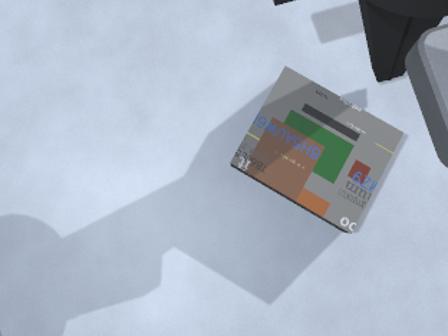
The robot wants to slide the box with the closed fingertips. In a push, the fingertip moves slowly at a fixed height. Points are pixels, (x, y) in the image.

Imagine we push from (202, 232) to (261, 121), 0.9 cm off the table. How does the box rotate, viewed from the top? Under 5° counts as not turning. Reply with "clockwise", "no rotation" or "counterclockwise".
clockwise
